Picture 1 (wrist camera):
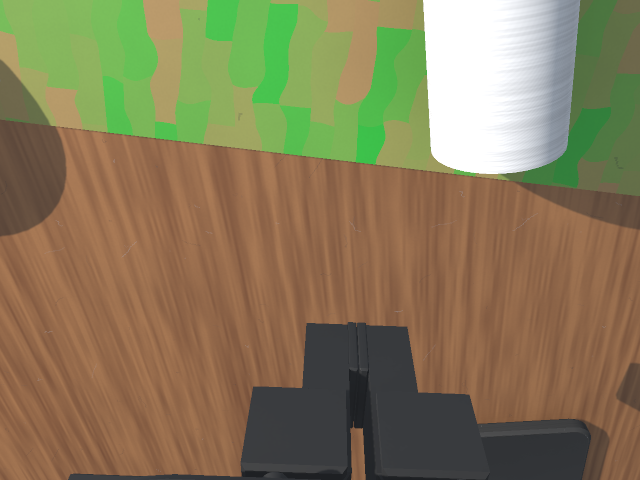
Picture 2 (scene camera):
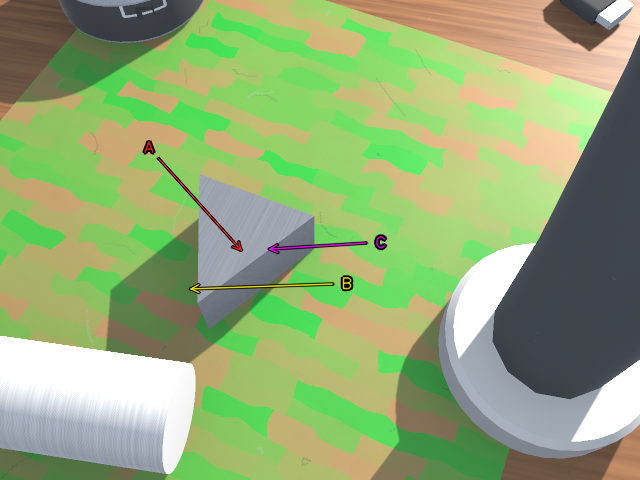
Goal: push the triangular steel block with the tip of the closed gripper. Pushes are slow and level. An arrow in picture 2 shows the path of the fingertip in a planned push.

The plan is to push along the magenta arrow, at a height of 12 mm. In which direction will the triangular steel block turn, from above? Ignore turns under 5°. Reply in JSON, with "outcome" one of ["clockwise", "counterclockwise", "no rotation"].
{"outcome": "counterclockwise"}
